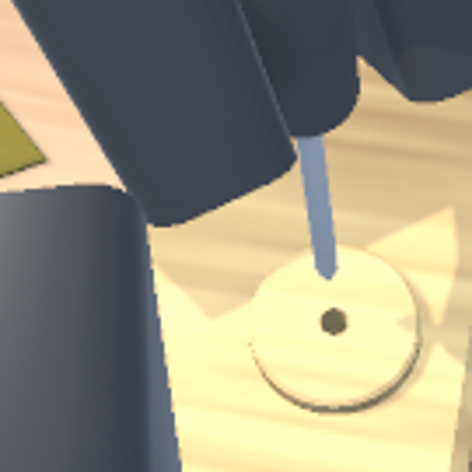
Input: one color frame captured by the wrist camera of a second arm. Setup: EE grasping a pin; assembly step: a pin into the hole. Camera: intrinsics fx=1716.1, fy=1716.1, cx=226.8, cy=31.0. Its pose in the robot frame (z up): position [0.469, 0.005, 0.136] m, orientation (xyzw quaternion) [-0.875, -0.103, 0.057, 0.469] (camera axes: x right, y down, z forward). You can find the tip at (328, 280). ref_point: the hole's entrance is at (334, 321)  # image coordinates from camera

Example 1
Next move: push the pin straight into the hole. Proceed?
Yes. It's lined up and straight, so guide it straight in.
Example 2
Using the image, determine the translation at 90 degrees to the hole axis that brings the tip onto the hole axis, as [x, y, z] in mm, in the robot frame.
[0.0, 0.0, 0.0]
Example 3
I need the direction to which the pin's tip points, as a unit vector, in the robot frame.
[0.00, 0.43, -0.90]
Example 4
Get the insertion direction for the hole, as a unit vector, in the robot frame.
[0.00, 0.43, -0.90]
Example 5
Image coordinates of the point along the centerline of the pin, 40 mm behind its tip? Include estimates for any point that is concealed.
(293, 20)
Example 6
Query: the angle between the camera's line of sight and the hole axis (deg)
22°
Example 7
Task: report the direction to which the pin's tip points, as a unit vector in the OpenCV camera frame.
[0.10, 0.52, 0.85]
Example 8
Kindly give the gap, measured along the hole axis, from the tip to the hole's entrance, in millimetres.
8.8 mm
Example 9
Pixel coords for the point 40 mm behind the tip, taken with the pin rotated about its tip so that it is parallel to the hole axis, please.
(294, 20)
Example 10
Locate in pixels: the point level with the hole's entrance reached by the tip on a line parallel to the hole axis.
(334, 321)
